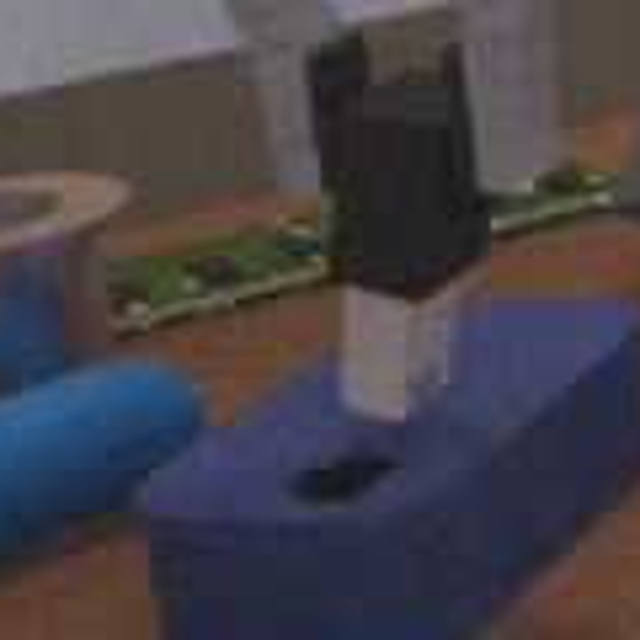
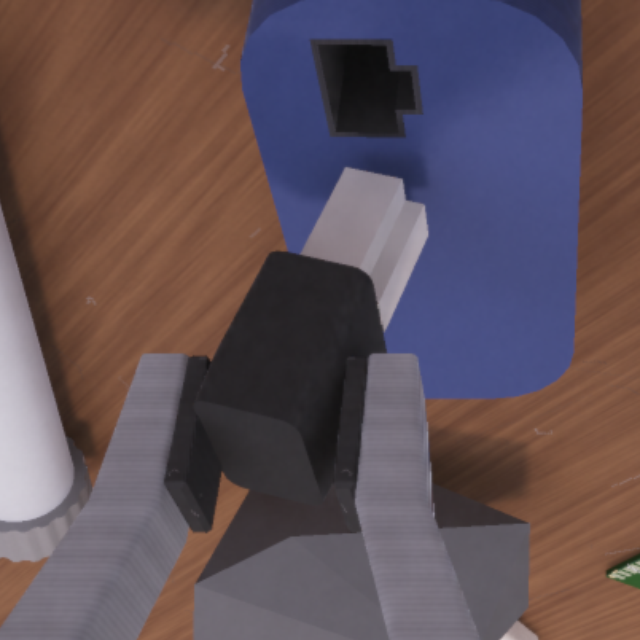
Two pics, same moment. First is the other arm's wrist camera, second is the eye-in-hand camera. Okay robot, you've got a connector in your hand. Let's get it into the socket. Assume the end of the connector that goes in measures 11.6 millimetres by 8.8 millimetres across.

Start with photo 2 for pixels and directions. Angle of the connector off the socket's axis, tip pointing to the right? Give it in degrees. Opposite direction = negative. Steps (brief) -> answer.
Tip at (381, 208)
30 mm back along its center line: (277, 421)
If it were straight, that would be at (357, 433)
The difference has a component of 81.5 px to the left
At about 10.19 px/mm, that's 81.5 / 10.19 = 8.0 mm
Its rear end leans asin(8.0 / 30) = 15° that way, so its tip points to the right
Answer: 15
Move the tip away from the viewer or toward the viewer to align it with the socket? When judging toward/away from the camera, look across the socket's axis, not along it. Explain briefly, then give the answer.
Photo 2: tip at (381, 208), socket at (359, 90)
Photo 1: tip at (395, 395), socket at (347, 478)
Let g be the gap along the axis, d the offset away from photo 2's camera, and s the offset to the right in photo 2
s ≈ 3.7 mm
In photo 2 it looks 12.4 mm out along the axis: 0.68 g + 0.73 d - 0.02 s = 12.4
In photo 1 it looks 7.8 mm out along the axis: 0.94 g + 0.24 d + 0.23 s = 7.8
Solving: g = 4.0 mm, d = 13.4 mm
Answer: toward
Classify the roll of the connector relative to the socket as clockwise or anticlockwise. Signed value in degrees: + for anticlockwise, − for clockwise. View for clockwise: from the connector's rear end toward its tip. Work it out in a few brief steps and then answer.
Across its tip, its midline runs from (344, 200) to (417, 216)
Matched to the socket, that would run from (344, 200) to (417, 216)
So it's rolled about 0°
Answer: 0
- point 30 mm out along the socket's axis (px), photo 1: (301, 200)
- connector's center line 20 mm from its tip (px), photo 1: (412, 224)
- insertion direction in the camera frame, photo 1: [0.10, 0.95, 0.29]
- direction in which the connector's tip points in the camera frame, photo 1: [-0.15, 0.91, 0.38]
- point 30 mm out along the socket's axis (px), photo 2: (331, 317)
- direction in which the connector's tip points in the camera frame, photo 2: [0.27, -0.81, 0.52]
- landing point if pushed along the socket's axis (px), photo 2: (383, 182)
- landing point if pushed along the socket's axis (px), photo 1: (400, 430)
